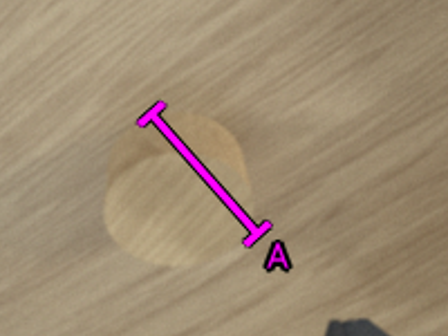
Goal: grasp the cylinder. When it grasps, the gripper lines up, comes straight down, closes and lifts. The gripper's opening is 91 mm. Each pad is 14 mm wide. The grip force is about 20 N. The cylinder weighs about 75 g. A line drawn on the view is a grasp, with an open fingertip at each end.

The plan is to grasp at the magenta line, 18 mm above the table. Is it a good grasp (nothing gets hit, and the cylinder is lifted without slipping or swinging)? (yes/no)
yes
